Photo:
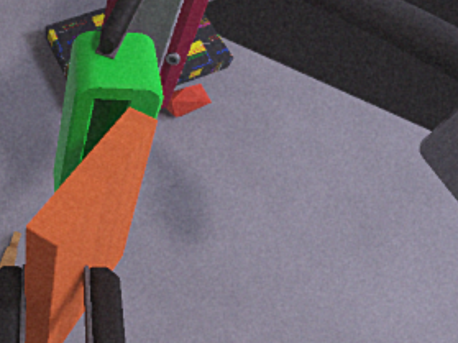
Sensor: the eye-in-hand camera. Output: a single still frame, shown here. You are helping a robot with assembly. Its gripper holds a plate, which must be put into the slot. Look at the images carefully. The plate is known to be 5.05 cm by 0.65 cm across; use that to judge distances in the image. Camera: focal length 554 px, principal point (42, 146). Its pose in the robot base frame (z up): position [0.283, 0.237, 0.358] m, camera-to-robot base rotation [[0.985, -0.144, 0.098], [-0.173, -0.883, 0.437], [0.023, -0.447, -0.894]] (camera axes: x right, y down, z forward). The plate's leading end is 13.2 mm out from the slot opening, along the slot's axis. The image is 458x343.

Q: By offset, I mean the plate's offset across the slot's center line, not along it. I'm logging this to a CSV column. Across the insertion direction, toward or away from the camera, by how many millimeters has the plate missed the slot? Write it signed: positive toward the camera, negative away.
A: 8
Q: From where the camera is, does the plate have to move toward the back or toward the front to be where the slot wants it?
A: back
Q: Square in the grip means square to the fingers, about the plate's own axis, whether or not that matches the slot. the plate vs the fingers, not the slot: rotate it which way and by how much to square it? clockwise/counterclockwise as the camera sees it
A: counterclockwise, 2°
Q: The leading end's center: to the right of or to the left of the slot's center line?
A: Right
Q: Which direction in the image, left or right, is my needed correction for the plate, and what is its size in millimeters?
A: Left, 7 mm
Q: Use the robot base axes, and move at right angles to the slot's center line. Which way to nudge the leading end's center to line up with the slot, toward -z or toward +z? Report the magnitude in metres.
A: 0.009 m -z
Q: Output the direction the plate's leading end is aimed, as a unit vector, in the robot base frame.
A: [0.70, 0.67, -0.24]
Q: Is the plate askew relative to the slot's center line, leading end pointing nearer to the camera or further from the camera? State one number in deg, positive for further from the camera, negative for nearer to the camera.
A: 12
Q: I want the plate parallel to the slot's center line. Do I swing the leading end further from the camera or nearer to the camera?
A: Nearer
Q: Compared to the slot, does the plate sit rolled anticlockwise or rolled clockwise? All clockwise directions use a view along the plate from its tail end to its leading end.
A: Anticlockwise
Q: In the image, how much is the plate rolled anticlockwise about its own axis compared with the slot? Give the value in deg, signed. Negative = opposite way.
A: 4
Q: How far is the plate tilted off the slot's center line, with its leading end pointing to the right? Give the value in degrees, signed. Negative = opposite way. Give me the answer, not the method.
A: 33
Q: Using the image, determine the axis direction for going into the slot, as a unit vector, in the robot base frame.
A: [0.18, 0.96, -0.19]
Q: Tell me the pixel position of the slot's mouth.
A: (95, 167)
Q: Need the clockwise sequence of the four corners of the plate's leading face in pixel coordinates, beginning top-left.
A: (130, 106), (158, 119), (123, 255), (102, 243)
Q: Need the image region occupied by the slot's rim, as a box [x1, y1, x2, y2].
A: [69, 100, 128, 217]
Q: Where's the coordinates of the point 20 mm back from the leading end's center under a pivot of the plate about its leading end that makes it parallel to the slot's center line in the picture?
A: (134, 268)
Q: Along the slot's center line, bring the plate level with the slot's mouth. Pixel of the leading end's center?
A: (121, 146)
